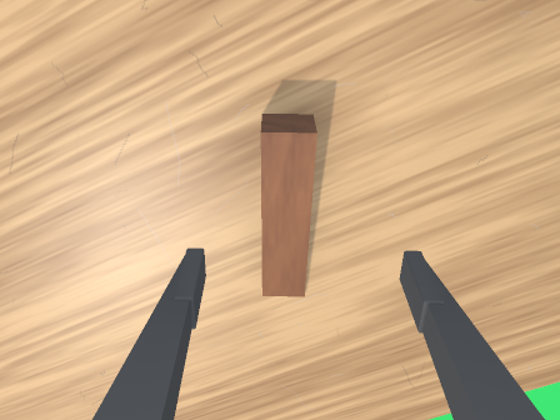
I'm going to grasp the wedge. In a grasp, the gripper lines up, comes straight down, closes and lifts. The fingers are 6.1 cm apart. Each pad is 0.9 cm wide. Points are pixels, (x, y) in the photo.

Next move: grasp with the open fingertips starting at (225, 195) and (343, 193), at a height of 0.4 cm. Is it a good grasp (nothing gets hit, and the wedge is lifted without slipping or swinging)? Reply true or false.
true
